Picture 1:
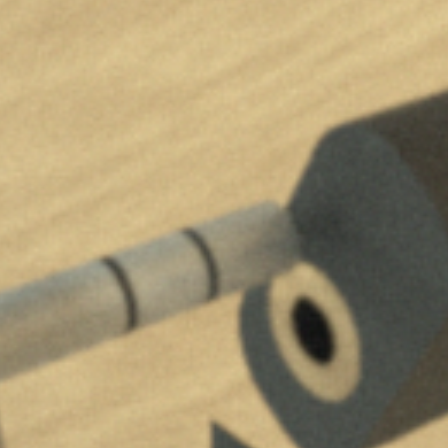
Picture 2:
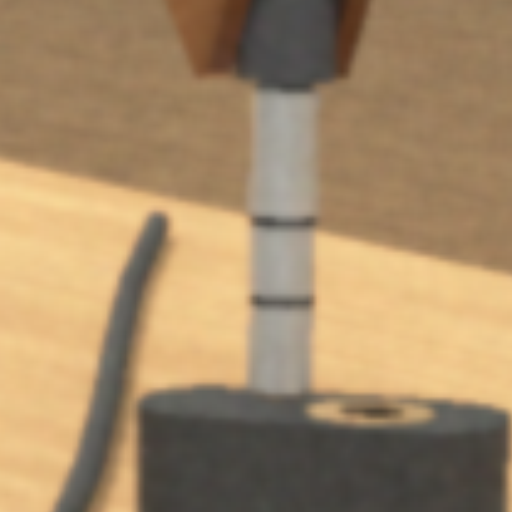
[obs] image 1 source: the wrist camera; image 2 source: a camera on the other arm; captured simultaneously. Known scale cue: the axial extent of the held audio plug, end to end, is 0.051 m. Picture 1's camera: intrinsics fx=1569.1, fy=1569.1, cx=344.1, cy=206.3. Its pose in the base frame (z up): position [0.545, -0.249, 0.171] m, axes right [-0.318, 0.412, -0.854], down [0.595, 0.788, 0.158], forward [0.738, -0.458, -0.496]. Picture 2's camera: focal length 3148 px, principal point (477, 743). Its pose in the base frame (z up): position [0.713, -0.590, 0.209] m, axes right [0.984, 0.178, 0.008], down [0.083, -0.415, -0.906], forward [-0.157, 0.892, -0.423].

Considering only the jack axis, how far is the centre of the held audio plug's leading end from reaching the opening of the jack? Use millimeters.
1.9 mm
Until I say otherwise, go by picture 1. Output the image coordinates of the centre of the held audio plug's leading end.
(286, 232)
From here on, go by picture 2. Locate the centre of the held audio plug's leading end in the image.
(279, 397)
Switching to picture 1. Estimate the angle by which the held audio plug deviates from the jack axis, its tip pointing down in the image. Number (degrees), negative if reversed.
0
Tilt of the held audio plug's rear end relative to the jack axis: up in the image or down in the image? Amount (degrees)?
0 degrees
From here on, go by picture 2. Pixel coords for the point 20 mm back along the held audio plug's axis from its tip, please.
(283, 187)
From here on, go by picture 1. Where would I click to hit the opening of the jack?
(313, 331)
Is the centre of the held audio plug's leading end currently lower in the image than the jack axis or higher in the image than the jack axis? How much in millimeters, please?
8.6 mm higher
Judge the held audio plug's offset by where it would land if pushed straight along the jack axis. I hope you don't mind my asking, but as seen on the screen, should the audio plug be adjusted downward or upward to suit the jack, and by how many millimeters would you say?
Downward, 8.6 mm
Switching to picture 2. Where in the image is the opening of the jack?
(371, 412)
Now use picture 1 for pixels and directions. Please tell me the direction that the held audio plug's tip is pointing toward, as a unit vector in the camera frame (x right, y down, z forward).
[0.78, -0.28, 0.56]
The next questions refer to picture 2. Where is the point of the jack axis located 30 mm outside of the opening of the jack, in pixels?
(379, 99)
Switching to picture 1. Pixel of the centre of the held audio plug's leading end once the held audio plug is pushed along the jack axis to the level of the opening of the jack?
(304, 226)
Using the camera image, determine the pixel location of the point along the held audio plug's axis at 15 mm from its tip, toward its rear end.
(132, 288)
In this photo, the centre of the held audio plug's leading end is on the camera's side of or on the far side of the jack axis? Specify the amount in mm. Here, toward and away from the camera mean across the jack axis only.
4.7 mm to the camera's side
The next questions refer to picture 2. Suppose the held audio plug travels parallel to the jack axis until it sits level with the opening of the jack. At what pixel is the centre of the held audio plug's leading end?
(278, 416)
